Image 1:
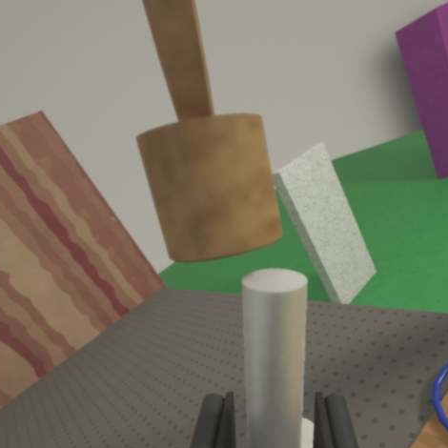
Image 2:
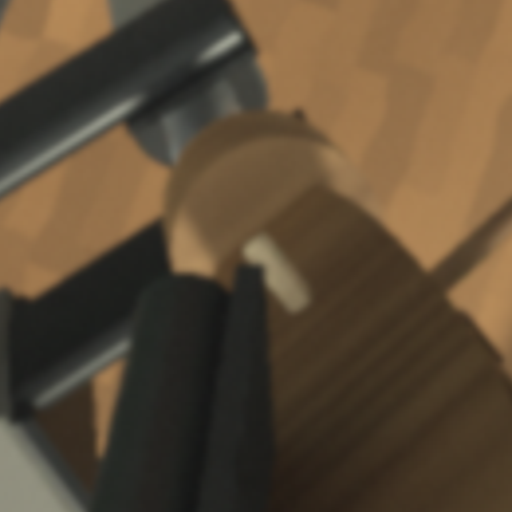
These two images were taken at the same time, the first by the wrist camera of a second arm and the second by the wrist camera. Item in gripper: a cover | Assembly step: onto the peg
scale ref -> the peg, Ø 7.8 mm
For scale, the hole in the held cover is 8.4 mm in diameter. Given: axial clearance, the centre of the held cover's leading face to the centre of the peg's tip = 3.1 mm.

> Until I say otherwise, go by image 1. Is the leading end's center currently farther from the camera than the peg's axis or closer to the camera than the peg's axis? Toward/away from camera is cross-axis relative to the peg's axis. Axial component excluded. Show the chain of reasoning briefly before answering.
Image 1: leading end at (227, 246), peg at (274, 279)
Image 2: leading end at (257, 203), peg at (250, 272)
Let g be the gap along the axis, d the offset away from image 1's camera, and s the offset to the right in image 1
s ≈ -5.7 mm
In image 1 it looks 4.2 mm out along the axis: 0.93 g + 0.36 d + 0.03 s = 4.2
In image 2 it looks 2.0 mm across the axis (right is positive): 0.95 d + 0.32 s = 2.0
Solving: g = 3.1 mm, d = 4.0 mm
So: farther

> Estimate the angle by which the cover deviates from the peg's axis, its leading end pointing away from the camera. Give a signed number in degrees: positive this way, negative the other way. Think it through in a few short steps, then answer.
If it were straight, the cover would be seen about 74° from end-on
It's seen about 80° from end-on
Its tail end leans 80 - 74 = 6° farther from the camera, so its leading end points closer to the camera
So: -6
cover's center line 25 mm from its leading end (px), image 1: (174, 15)
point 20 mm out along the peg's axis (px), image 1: (274, 89)
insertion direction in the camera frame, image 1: [0.00, 0.93, 0.37]
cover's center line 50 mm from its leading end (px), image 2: (386, 439)
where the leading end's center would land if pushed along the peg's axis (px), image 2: (252, 188)
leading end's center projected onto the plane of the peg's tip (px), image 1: (228, 269)
